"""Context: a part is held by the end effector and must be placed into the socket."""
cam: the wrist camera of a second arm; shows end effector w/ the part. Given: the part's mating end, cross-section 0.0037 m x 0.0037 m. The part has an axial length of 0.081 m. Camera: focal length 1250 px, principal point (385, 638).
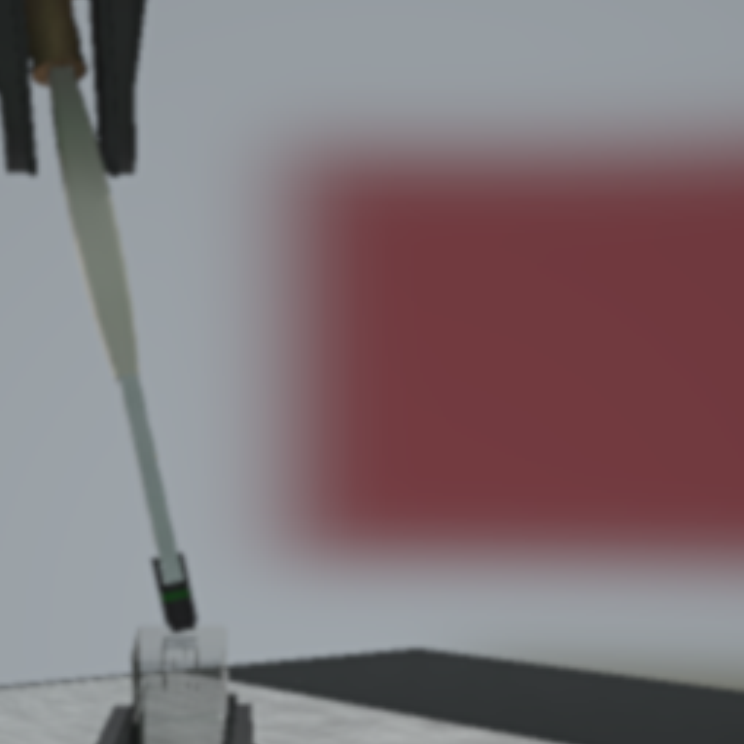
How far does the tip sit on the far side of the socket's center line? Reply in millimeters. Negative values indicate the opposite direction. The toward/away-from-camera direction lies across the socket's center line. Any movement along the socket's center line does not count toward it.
-3
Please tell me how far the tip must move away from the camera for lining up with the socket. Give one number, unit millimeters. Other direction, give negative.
3
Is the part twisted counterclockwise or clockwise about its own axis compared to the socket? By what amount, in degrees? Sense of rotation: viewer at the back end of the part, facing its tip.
Hard to tell from this view: probably between 24 deg clockwise and 20 deg counterclockwise. I'd look again from closer, or from another side.
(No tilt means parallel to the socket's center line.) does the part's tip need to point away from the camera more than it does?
yes
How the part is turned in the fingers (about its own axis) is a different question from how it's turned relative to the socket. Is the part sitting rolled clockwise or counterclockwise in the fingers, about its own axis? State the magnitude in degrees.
Can't tell exactly from this view: somewhere between 37 deg clockwise and 7 deg counterclockwise. A closer look or another angle would help.
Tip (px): (183, 630)
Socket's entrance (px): (179, 642)
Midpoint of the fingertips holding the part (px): (70, 172)
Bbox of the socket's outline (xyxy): [161, 636, 196, 649]
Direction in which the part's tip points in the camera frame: [0.19, 0.97, 0.15]
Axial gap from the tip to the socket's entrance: 3 mm
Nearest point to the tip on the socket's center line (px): (178, 621)
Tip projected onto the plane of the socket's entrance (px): (184, 651)
